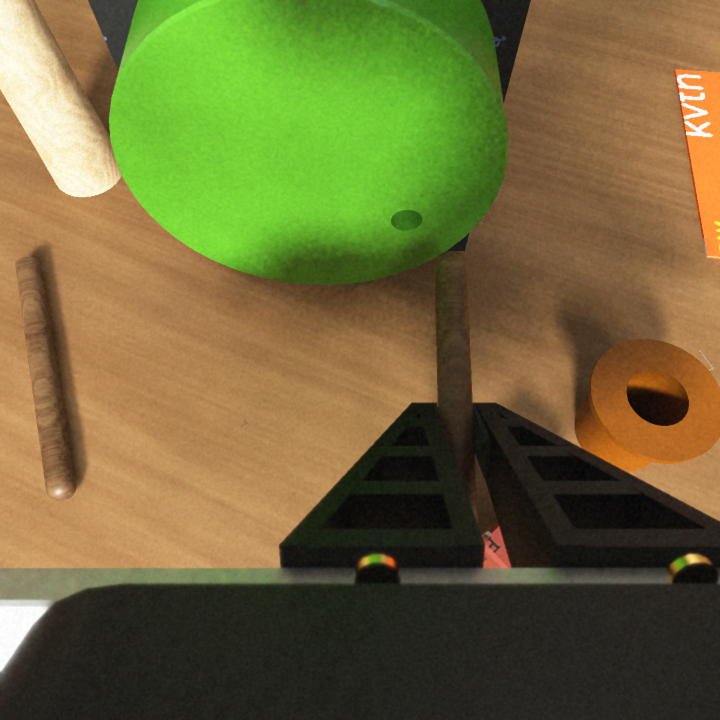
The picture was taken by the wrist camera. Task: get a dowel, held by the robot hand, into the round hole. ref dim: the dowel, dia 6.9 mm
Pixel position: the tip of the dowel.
(449, 255)

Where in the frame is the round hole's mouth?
(406, 220)

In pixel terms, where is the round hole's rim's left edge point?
(390, 221)

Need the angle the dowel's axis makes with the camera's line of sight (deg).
61

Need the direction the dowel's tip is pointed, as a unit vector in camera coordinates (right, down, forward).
[0.02, -0.95, 0.31]

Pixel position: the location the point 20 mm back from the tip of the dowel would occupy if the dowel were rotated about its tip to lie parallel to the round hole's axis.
(456, 336)

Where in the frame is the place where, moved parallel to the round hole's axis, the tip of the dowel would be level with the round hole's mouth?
(447, 219)

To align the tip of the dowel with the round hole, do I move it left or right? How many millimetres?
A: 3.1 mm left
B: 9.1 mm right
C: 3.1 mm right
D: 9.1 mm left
D

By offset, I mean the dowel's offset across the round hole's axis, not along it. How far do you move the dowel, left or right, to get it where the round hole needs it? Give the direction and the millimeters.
9.1 mm left

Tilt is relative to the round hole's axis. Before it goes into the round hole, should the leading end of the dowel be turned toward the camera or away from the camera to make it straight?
away

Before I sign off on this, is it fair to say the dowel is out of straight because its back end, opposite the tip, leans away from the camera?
Yes

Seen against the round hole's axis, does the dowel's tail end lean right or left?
left

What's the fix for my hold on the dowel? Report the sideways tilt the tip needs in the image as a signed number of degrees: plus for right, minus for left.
-2°
